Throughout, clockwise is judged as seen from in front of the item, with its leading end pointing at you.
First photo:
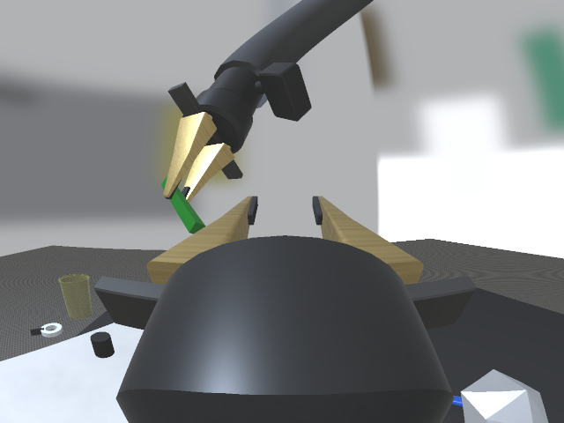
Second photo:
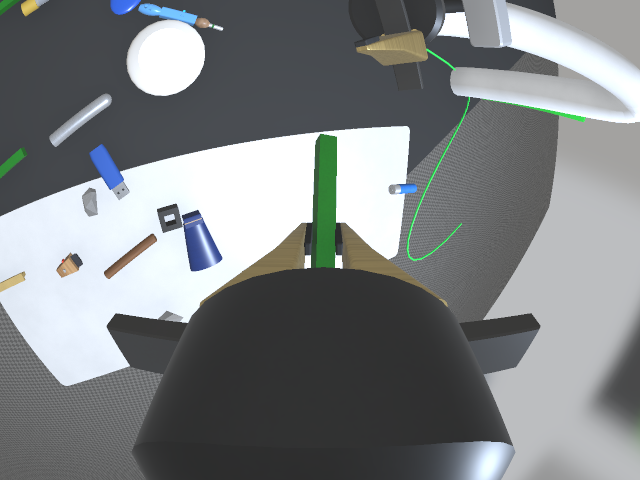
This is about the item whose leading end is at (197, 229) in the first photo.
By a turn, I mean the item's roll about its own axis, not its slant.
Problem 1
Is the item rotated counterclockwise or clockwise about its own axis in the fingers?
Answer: counterclockwise
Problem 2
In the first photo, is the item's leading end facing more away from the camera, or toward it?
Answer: toward
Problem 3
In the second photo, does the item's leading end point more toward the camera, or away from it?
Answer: away
